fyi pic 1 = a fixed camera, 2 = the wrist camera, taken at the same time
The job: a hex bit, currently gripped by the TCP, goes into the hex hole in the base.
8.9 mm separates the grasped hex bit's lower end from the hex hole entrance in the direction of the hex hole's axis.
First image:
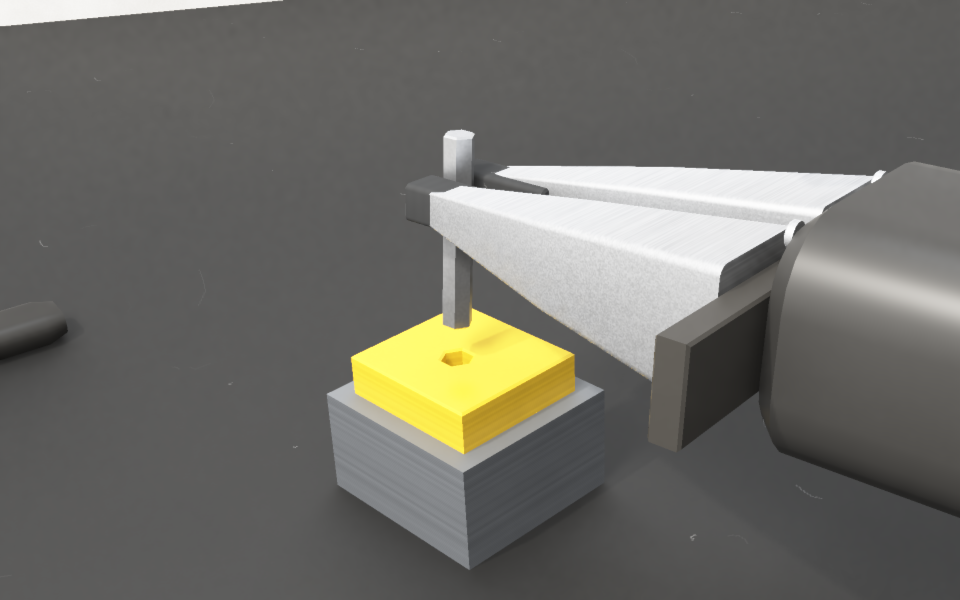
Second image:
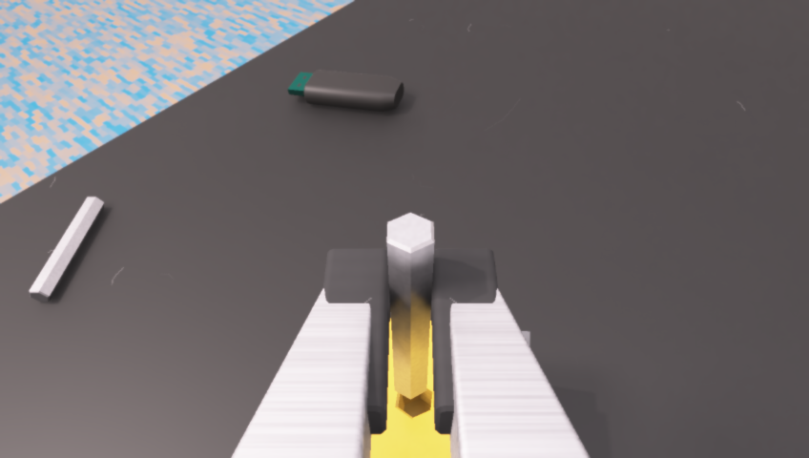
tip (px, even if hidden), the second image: x=410, y=382

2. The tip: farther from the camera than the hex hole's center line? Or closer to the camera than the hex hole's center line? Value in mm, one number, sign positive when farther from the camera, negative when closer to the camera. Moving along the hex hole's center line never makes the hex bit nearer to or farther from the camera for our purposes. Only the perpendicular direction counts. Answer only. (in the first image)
-0.7
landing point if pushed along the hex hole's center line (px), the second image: x=414, y=402
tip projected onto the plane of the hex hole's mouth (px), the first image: x=459, y=358
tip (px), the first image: x=457, y=324

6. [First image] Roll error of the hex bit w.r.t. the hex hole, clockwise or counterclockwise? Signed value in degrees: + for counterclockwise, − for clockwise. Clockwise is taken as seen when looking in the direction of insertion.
7

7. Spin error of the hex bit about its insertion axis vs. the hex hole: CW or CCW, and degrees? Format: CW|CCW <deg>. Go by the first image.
CCW 7
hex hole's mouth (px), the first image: x=456, y=356
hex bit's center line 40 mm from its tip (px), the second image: x=410, y=251
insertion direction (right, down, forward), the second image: [0.09, 0.67, 0.74]
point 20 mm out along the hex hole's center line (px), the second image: x=405, y=349
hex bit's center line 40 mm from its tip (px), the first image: x=458, y=153
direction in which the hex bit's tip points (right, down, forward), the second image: [0.00, 0.66, 0.75]

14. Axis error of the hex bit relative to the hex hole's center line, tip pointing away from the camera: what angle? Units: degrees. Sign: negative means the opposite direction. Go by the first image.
-3

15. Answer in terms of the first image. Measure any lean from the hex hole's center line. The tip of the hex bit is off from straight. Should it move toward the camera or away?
away
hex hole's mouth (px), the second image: x=415, y=398

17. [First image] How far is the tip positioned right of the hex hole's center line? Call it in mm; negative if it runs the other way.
0.6
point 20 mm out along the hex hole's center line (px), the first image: x=451, y=278

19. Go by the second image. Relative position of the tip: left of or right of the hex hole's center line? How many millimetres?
left, 0.3 mm

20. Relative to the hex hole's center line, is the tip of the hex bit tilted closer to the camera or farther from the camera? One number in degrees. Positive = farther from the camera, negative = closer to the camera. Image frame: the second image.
2

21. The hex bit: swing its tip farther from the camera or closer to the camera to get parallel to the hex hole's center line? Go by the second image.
closer
